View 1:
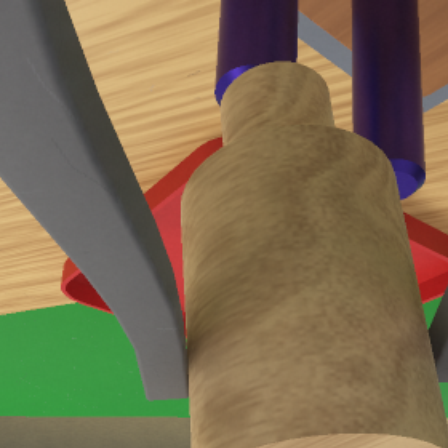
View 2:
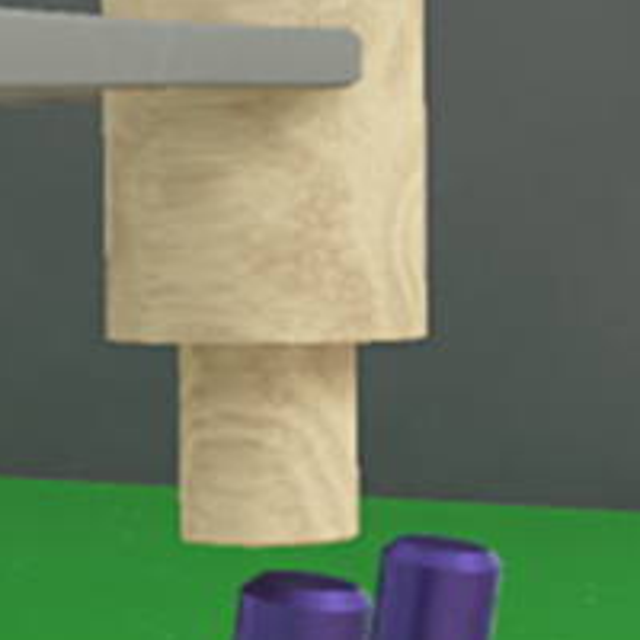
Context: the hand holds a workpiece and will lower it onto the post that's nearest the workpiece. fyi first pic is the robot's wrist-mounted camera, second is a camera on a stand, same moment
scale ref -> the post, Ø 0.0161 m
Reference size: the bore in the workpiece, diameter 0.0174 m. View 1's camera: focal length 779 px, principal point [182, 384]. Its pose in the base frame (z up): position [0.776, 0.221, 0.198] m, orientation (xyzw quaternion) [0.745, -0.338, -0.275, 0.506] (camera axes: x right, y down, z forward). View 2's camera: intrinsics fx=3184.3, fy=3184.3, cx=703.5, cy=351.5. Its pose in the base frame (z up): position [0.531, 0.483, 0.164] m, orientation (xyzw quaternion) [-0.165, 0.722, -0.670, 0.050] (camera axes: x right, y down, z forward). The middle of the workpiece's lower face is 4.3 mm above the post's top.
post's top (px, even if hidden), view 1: [255, 101]
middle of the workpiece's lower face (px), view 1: [274, 105]
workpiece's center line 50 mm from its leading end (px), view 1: [302, 331]
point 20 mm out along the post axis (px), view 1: [251, 188]
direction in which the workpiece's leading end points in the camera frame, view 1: [-0.04, -0.89, 0.45]
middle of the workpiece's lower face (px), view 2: [269, 536]
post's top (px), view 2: [308, 580]
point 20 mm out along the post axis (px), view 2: [331, 415]
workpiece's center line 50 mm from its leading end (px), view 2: [265, 116]
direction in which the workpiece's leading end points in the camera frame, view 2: [0.01, 1.00, 0.04]
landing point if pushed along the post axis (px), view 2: [264, 571]
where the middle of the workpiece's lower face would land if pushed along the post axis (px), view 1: [275, 86]
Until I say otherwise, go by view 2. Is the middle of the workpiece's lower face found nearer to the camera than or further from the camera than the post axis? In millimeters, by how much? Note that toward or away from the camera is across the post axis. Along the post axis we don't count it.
further, 2.2 mm
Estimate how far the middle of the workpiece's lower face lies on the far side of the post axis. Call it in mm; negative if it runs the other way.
2.2
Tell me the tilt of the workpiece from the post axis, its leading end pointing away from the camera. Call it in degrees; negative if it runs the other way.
-4
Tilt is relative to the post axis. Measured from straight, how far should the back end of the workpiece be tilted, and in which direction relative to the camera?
4°, toward the camera
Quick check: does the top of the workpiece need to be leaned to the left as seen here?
No.
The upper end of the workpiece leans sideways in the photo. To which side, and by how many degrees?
Left, 8°
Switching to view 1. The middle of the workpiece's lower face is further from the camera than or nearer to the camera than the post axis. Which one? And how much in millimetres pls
nearer, 4.3 mm
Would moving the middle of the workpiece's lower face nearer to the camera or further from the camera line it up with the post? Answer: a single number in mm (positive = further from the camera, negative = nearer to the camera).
4.3
